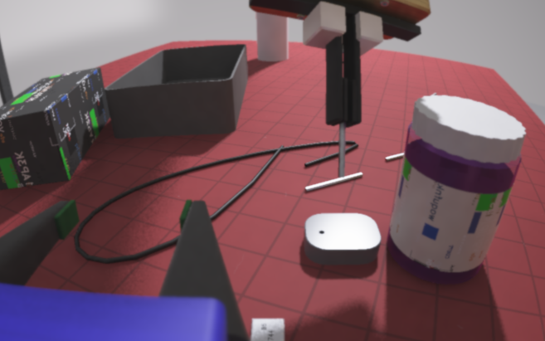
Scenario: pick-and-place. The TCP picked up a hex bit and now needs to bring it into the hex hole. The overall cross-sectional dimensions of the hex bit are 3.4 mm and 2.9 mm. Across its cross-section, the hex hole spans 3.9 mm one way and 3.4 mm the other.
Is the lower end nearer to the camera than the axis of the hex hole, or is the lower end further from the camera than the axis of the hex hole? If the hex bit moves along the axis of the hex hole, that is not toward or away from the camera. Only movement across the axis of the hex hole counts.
Nearer
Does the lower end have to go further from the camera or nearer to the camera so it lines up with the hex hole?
Further
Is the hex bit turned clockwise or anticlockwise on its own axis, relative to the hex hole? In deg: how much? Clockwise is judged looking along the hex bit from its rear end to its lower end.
Hard to tell from this view: probably between 4° clockwise and 60° anticlockwise. A closer look or another angle would help.
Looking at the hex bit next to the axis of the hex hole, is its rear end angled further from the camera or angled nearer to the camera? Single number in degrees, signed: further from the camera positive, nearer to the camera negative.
+33
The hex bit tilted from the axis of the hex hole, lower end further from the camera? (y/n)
No
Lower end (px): (341, 177)
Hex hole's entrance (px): (321, 232)
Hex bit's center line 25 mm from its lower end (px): (342, 129)
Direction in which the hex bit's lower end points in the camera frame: [-0.05, 1.00, 0.02]
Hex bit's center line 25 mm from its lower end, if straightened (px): (345, 132)
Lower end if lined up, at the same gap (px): (326, 171)
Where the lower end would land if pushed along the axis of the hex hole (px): (334, 239)
